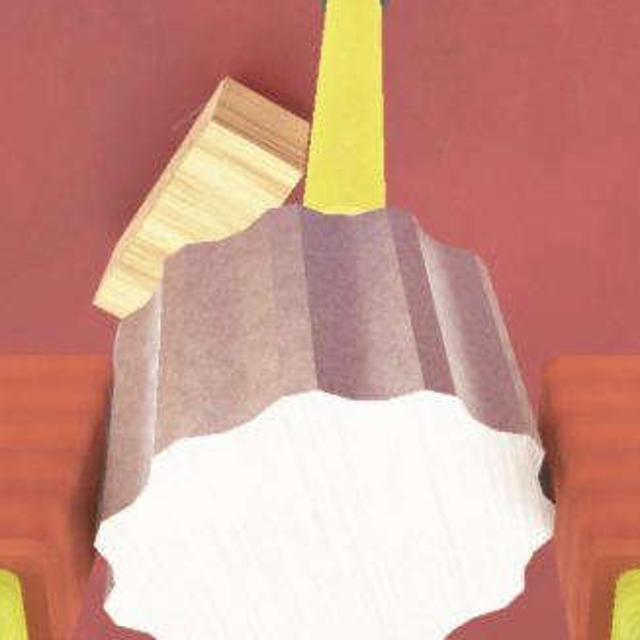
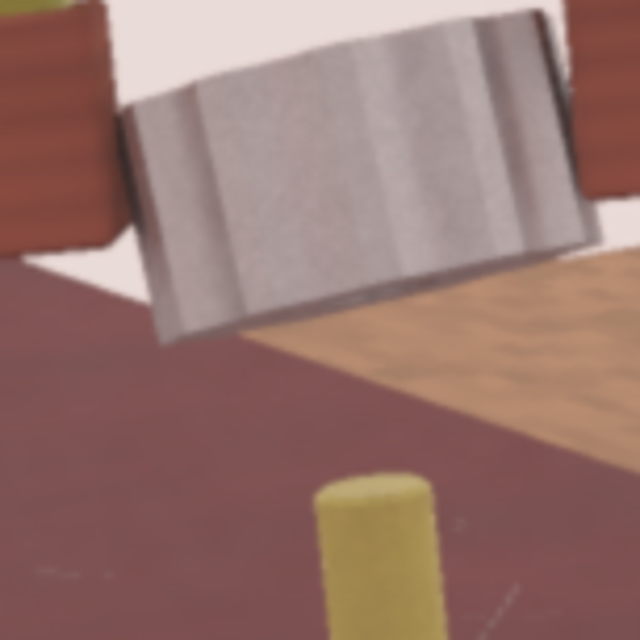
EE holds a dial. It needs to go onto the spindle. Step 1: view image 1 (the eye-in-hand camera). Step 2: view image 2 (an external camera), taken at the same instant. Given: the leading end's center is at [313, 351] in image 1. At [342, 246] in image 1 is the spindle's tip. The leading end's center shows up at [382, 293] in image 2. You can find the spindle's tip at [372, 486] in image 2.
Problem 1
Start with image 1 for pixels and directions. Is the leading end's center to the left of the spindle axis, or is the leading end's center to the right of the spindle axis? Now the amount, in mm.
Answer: left, 1.7 mm
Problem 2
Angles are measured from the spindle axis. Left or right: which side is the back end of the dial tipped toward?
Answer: Right
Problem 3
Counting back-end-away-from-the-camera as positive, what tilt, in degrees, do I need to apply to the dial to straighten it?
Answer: -11 degrees
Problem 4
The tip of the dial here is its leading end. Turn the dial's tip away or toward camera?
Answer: away
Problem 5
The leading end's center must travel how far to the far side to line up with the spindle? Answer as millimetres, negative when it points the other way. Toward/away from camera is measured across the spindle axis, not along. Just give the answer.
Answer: -1.0
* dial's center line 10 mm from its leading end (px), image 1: [326, 477]
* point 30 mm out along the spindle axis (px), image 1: [327, 554]
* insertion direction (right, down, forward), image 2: [0.13, 0.97, 0.19]
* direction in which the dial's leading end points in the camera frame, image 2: [0.22, 0.98, -0.04]
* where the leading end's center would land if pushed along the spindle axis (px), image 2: [402, 480]
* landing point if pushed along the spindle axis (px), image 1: [320, 255]
